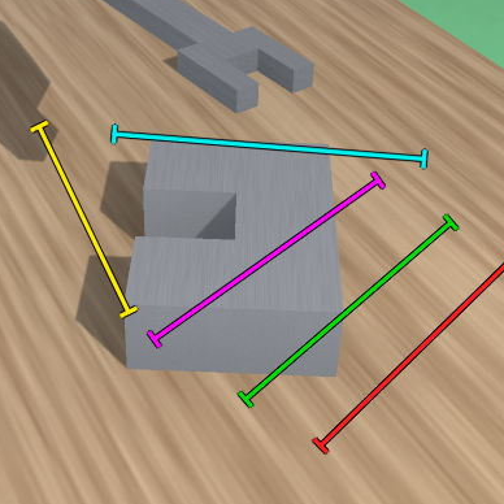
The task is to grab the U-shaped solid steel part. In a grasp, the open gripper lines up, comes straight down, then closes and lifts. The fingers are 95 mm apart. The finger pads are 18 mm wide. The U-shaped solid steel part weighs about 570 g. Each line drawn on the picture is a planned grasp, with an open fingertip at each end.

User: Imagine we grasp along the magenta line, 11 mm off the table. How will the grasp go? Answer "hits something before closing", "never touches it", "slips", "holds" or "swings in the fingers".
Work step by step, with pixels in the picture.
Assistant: Open fingertips: [154, 339] and [378, 180]
Way in: a finger hits the U-shaped solid steel part at [127, 290].
Answer: hits something before closing
